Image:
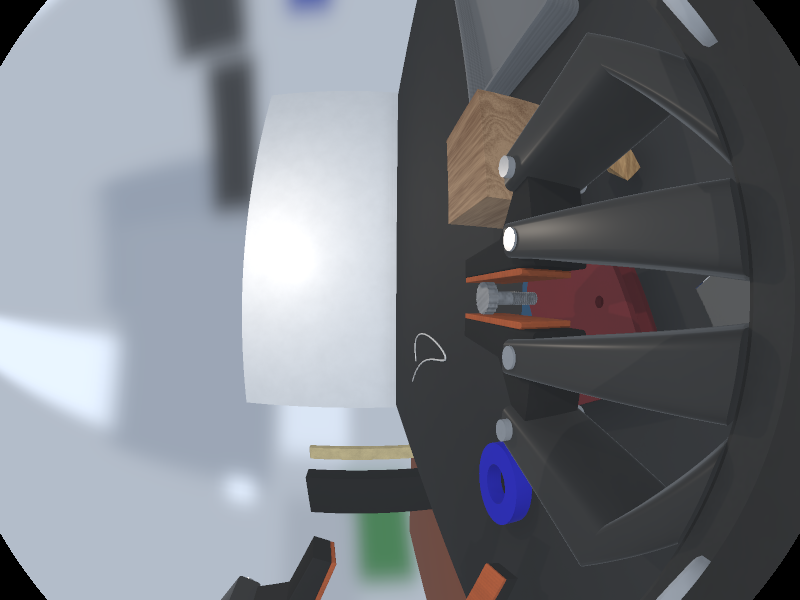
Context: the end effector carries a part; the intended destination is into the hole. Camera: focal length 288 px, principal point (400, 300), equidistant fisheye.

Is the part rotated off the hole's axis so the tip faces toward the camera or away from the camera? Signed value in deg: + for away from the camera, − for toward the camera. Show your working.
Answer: Tip at (534, 298)
10 mm back along its center line: (506, 298)
If it were straight, that would be at (506, 298)
The difference has a component of 0.0 px away from the camera
At about 1.55 px/mm, that's 0.0 / 1.55 = 0.0 mm
Its back end leans asin(0.0 / 10) = 0° that way
Answer: 0

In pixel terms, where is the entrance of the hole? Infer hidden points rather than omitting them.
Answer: (599, 301)

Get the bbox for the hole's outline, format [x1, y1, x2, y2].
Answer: [595, 295, 603, 308]

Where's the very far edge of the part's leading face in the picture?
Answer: (530, 298)

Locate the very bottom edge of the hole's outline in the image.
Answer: (599, 308)

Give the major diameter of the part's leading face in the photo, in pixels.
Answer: 13 px

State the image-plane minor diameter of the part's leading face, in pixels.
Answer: 7 px

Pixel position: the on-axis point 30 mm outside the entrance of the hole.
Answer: (533, 301)

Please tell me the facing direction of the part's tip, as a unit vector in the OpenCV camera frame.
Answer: [0.99, 0.01, 0.12]

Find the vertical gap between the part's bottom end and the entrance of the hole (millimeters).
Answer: 29.7 mm

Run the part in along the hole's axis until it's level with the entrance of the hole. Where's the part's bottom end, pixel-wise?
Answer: (599, 299)

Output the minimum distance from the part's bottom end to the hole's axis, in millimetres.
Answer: 0.9 mm
